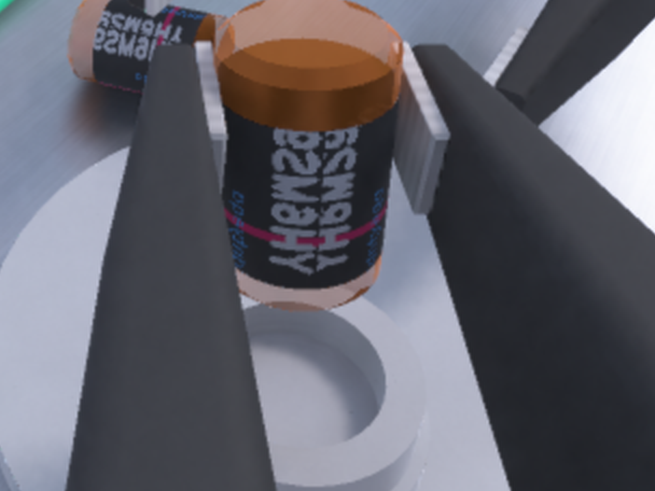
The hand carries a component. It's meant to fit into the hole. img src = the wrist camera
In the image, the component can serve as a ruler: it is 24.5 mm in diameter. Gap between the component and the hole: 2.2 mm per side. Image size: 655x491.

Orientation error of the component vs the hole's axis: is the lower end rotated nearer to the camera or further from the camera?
Nearer

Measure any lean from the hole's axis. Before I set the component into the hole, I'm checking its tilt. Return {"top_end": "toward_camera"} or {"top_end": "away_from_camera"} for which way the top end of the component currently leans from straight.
{"top_end": "away_from_camera"}

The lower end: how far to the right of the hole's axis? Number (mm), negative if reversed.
-2.0

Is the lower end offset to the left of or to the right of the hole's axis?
Left

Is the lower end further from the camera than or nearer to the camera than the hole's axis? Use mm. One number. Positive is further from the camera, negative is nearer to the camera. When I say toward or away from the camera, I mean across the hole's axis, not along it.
1.6

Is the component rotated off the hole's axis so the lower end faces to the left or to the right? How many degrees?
Right, 3°
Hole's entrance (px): (294, 369)
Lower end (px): (295, 263)
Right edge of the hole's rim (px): (386, 387)
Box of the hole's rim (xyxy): [205, 301, 385, 447]
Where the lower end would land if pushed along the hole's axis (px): (283, 359)
